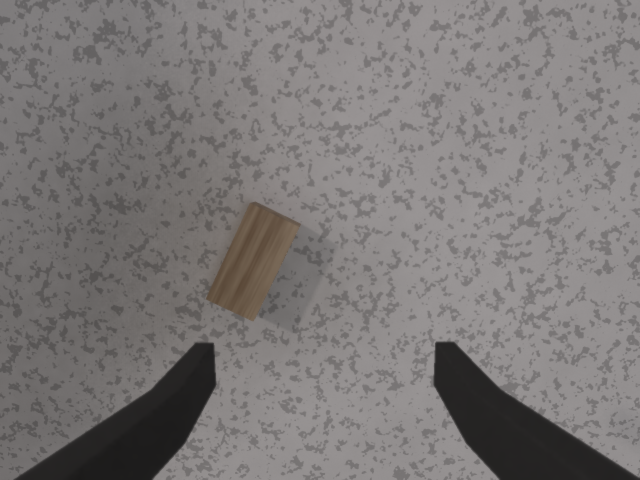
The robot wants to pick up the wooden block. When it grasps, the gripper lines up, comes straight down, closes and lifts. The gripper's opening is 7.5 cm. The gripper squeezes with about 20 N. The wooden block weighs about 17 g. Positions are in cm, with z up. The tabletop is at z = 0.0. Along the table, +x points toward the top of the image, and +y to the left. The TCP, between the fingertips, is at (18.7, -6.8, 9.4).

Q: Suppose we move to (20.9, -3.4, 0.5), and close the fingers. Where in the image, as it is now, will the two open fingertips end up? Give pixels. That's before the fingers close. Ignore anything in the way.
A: (200, 253) and (330, 252)

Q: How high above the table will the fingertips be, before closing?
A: 0.5 cm

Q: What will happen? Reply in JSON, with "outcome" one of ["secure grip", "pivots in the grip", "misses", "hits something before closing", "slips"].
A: {"outcome": "secure grip"}
